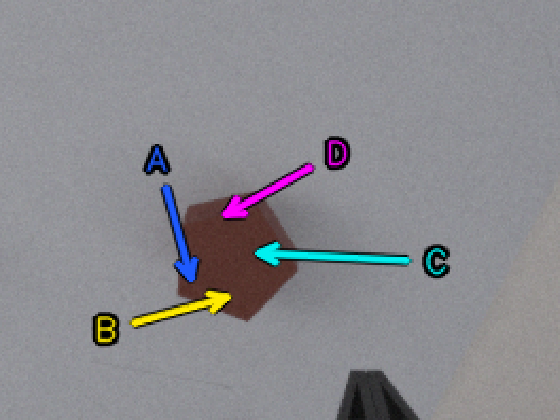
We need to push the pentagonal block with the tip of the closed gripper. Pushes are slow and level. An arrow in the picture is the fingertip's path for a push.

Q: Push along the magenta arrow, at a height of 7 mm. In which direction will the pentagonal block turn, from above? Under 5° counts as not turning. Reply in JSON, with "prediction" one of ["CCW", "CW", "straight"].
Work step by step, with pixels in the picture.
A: The push goes from (309, 167) to (226, 214).
In the picture, it goes mostly left.
The center of mass is at (234, 253).
The push's line passes above the center of mass.
Pushing left, above the center of mass, turns it counterclockwise.
Answer: {"prediction": "CCW"}
